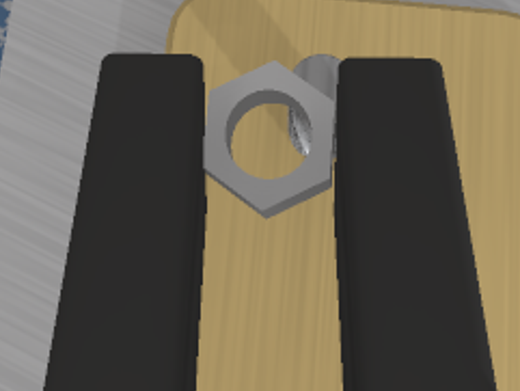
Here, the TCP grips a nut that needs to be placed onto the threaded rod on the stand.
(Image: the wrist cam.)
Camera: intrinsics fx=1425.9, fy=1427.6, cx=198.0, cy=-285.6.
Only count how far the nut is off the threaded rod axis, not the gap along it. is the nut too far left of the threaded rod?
yes
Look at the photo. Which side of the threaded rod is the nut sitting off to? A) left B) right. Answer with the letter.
A
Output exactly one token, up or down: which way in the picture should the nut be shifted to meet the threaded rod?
up
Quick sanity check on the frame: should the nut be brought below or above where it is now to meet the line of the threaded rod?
Above
